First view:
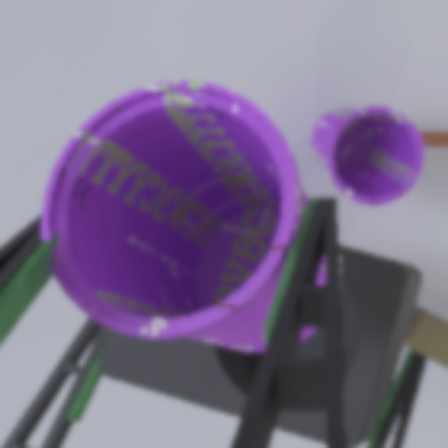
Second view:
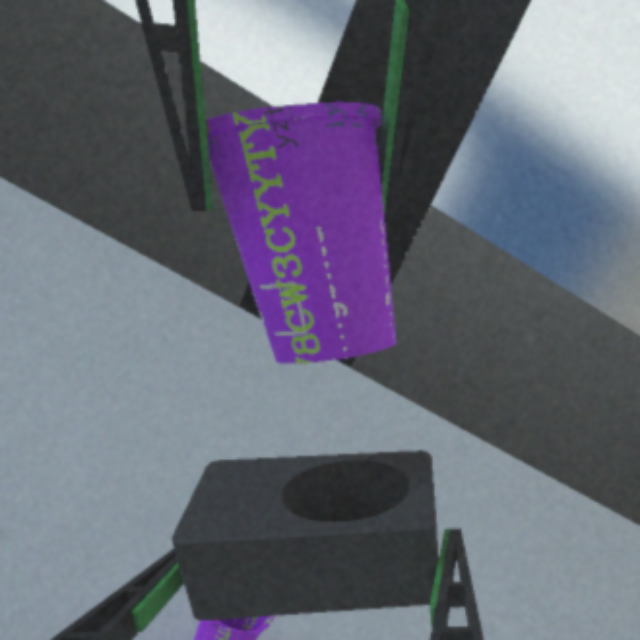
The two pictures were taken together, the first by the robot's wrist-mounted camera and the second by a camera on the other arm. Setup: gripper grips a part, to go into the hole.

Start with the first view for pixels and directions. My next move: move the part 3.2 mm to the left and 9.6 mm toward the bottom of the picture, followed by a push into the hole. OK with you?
Not yet. Swing the part's rear end 3° to the right and 12° toward the bottom of the picture, pivoting on its leading end. Then make that move, and push it straight in.
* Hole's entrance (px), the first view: (286, 332)
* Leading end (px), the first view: (266, 276)
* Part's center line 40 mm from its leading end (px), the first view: (173, 208)
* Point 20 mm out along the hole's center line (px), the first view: (257, 335)
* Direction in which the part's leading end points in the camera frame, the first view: [0.13, 0.29, 0.95]
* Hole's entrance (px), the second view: (346, 488)
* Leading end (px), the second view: (336, 351)
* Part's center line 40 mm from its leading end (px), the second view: (291, 134)
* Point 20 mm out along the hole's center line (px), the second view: (335, 401)
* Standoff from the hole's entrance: 26.9 mm
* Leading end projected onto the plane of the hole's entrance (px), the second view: (351, 467)
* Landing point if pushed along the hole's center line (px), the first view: (304, 279)

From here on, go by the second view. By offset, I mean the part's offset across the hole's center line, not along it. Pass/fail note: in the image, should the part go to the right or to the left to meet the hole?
To the left

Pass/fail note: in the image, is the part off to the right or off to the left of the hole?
Off to the right
